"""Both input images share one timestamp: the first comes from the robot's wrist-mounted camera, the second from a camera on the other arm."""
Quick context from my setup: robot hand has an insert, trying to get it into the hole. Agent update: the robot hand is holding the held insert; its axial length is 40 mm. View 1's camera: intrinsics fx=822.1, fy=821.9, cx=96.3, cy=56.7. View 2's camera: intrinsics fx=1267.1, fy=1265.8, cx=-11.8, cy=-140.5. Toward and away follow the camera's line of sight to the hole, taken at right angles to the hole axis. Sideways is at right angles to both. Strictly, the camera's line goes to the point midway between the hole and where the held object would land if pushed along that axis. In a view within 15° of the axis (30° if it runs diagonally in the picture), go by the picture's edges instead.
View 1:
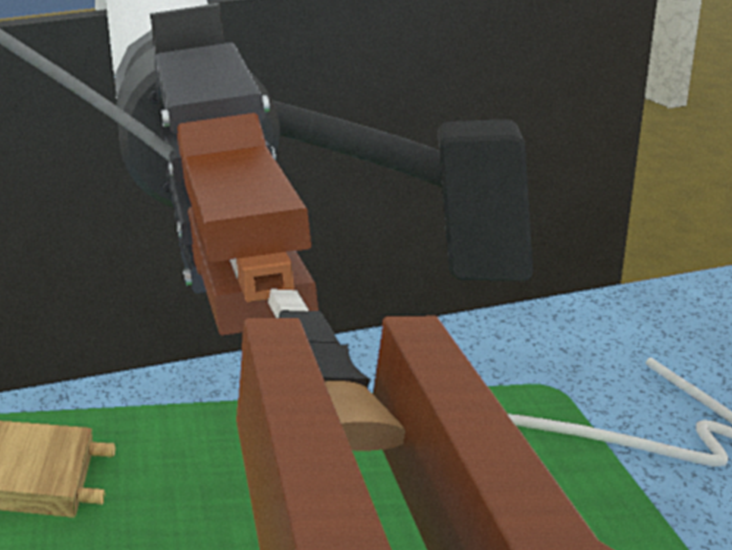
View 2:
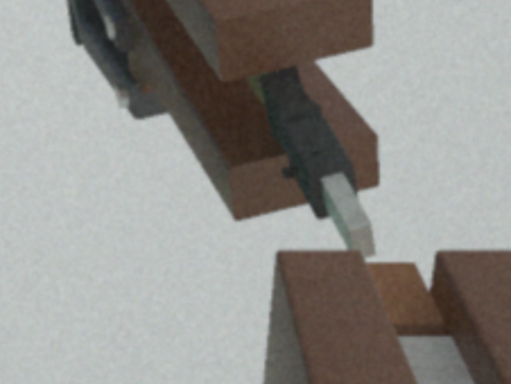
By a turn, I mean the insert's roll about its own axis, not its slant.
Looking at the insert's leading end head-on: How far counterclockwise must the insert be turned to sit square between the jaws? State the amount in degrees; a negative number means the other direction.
-7

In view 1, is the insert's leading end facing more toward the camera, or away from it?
away

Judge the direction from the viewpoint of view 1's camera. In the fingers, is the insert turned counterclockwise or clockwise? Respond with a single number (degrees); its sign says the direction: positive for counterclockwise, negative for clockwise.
-7
